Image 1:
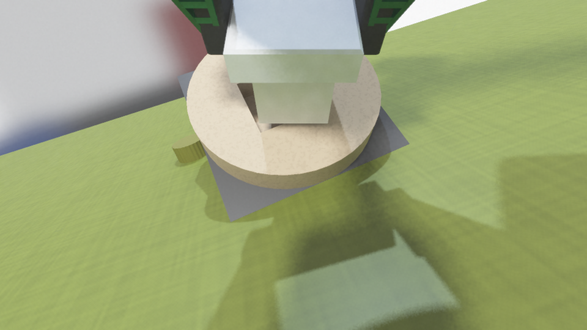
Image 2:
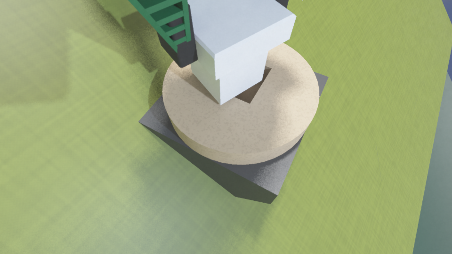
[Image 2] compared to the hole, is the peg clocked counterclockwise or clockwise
clockwise
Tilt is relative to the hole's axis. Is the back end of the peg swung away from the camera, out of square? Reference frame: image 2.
No
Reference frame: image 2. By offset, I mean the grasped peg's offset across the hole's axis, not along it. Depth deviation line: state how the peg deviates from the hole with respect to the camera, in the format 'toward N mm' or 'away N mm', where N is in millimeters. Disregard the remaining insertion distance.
toward 2.2 mm
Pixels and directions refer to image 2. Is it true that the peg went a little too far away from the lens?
No
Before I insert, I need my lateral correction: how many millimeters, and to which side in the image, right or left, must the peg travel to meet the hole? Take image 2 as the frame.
6.8 mm, right
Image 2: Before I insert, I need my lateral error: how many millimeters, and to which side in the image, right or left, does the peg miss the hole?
6.8 mm, left
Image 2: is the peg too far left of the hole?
yes
